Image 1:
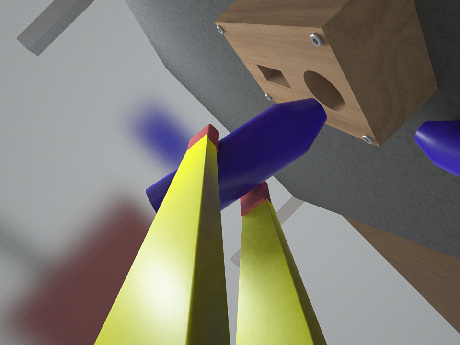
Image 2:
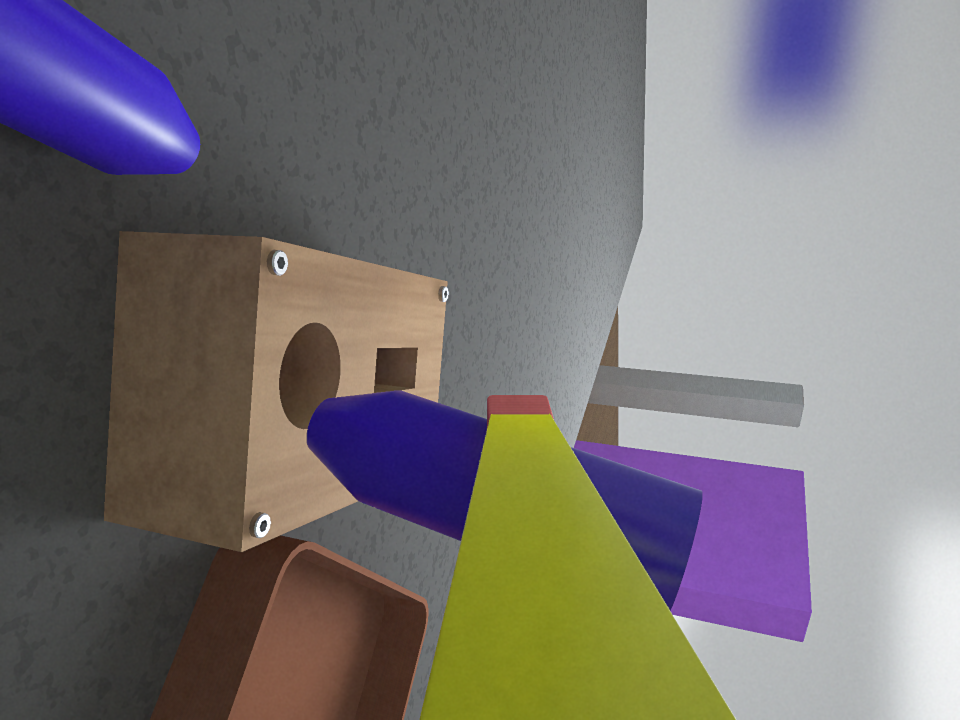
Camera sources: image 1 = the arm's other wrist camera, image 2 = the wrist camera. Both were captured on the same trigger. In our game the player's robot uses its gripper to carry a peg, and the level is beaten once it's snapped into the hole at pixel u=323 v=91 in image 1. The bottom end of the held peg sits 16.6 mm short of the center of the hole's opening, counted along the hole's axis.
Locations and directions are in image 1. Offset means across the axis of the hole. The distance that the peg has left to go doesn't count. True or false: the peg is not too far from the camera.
True

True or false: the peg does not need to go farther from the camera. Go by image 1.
False

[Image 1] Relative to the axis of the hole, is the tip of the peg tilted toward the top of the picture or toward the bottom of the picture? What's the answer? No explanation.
Down

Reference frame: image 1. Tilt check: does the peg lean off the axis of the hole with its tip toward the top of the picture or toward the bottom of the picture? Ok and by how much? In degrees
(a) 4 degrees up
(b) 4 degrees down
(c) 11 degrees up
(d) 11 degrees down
d

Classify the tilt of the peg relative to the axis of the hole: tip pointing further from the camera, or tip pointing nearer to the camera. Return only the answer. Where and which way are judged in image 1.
Further

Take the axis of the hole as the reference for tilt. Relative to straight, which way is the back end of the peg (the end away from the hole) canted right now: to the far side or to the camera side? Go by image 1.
Camera side
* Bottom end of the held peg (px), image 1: (317, 110)
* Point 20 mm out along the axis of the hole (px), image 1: (297, 117)
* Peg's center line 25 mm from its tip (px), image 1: (275, 138)
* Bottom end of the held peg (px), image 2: (322, 424)
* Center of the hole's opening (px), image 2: (312, 375)
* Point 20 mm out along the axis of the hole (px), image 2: (375, 383)
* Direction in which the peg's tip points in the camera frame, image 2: [-0.92, -0.28, 0.26]
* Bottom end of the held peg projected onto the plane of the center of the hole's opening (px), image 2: (265, 416)
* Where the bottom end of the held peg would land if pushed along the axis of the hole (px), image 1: (342, 85)
